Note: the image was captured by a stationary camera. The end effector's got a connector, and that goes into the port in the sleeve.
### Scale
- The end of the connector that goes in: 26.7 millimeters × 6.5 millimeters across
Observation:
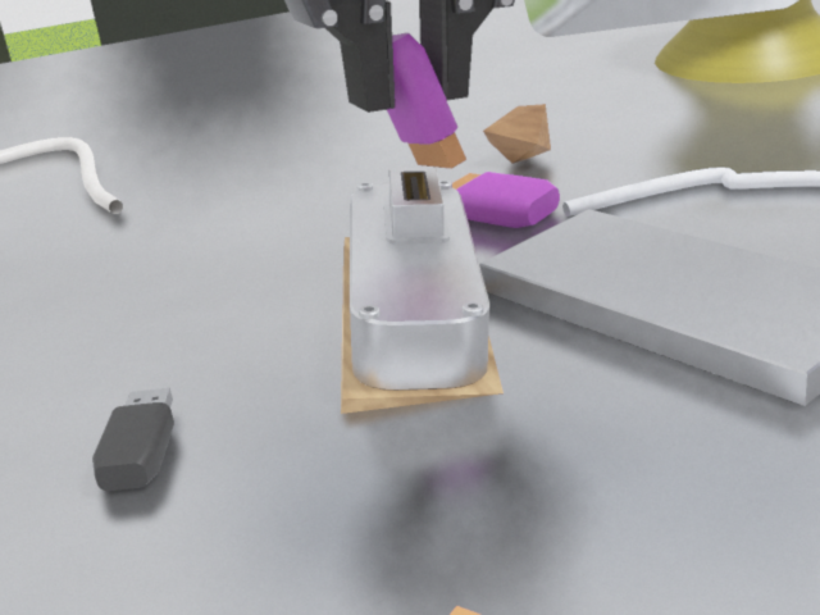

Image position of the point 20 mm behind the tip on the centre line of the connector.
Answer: (417, 108)

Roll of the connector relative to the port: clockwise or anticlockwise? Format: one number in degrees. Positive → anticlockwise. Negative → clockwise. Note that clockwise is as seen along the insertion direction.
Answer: 25

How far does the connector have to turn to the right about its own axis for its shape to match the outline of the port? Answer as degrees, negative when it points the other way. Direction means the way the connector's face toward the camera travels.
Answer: -25

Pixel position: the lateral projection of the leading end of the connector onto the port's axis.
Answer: (415, 168)

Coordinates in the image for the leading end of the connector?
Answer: (441, 162)

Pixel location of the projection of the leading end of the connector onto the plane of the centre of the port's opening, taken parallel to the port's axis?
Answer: (441, 179)

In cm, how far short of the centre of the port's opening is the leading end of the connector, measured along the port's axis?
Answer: 0.61 cm

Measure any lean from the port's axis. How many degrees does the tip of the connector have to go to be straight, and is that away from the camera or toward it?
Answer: 4°, away from the camera

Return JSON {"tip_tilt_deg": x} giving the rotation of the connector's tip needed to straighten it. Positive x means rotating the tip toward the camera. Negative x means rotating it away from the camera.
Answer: {"tip_tilt_deg": -4}

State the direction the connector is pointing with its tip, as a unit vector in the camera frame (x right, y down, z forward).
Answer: [0.41, 0.84, 0.35]

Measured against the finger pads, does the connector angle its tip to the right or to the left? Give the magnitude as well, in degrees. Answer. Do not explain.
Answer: 19° right

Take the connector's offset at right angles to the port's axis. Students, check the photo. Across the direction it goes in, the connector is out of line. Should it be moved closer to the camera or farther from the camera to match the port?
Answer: Closer

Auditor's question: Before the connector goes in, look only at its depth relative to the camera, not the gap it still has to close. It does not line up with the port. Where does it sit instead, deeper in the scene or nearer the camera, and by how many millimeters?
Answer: Deeper in the scene, 5.4 mm

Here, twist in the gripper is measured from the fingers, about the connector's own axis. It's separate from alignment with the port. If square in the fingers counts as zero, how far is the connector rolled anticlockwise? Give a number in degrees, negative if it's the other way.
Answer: -1

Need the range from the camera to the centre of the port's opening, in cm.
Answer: 35.6 cm

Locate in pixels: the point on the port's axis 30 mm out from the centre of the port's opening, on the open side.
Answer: (414, 97)

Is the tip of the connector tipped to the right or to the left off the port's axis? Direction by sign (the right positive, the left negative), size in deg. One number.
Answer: 24

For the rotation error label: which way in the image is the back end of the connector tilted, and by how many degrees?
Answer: Left, 24°

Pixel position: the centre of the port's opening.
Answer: (415, 185)
